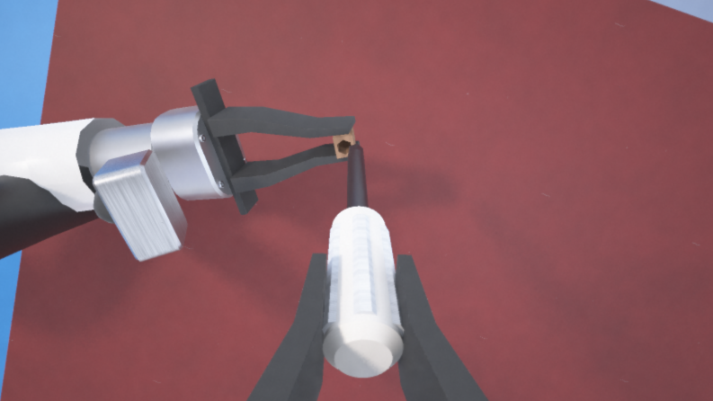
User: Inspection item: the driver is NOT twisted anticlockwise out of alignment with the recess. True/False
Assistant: True

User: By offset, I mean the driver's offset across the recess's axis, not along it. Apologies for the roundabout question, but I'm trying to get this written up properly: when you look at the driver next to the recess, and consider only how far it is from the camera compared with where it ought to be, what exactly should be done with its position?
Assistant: Move it farther from the camera

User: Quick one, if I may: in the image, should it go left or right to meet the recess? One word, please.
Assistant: left

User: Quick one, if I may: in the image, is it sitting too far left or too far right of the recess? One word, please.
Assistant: right

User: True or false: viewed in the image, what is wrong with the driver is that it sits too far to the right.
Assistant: True
